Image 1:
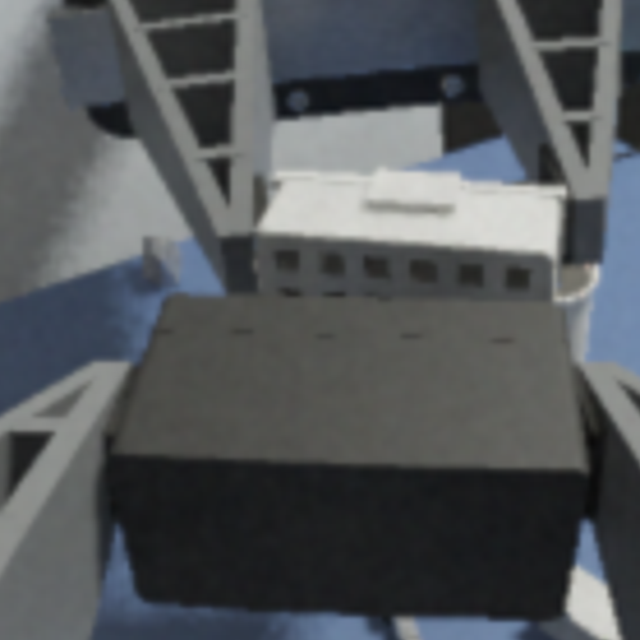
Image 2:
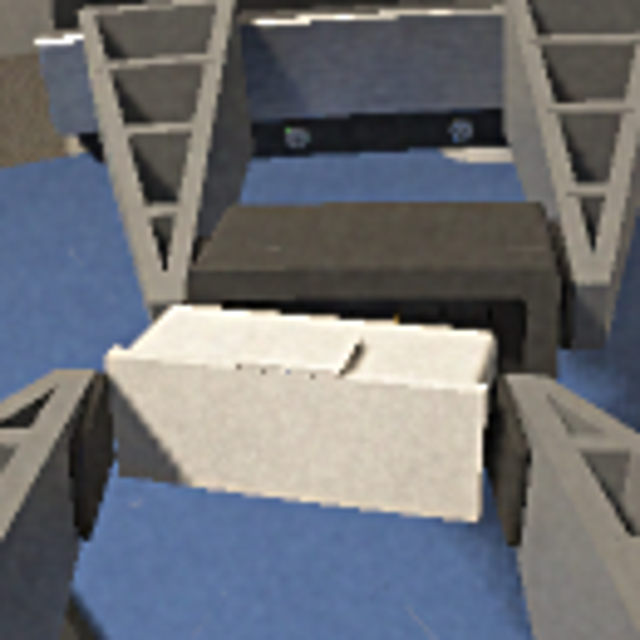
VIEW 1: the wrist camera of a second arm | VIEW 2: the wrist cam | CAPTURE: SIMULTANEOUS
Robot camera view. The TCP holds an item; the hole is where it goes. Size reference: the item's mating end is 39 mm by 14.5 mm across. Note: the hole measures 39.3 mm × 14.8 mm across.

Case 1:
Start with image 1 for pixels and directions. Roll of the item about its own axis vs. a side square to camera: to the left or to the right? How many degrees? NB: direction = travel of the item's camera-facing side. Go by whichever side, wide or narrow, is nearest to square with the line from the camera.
Left, 16 degrees
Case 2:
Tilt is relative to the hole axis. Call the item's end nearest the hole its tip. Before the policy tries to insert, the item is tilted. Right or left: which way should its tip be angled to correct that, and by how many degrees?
Right, 8 degrees
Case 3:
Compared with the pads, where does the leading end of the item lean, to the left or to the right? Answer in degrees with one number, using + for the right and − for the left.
-16
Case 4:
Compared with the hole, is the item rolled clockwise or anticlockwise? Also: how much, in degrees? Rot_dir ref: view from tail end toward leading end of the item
Clockwise, 2 degrees
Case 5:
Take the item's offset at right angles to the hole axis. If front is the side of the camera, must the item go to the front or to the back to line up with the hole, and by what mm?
To the back, 3.7 mm.
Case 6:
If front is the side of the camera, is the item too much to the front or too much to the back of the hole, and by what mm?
Too much to the front, 3.7 mm.
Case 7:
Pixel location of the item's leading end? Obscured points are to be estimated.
(400, 289)
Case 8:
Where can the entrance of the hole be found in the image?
(362, 375)
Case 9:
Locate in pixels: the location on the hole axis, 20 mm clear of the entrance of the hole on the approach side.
(371, 284)
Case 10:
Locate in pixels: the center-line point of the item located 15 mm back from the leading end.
(419, 229)
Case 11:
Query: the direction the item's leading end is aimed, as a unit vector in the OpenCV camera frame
[-0.21, 0.57, -0.79]
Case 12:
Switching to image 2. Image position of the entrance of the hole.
(372, 352)
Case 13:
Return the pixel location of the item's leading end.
(327, 374)
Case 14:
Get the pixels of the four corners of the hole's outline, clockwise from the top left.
(216, 299), (528, 297), (525, 404), (226, 403)
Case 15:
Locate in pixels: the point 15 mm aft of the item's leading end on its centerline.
(291, 434)
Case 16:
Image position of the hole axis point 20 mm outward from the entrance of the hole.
(360, 426)
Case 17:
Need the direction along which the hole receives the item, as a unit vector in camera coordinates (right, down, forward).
[0.13, -0.41, 0.90]
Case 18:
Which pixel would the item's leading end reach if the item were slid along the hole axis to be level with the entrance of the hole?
(339, 327)
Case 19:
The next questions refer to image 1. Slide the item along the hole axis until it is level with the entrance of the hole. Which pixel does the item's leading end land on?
(397, 353)
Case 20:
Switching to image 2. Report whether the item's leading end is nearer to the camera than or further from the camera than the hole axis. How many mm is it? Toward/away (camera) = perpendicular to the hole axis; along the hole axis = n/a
Nearer, 2.5 mm
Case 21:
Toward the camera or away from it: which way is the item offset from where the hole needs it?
Toward
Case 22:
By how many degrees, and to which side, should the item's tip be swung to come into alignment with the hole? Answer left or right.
8 degrees, left
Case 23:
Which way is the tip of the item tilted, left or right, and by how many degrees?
Right, 8 degrees
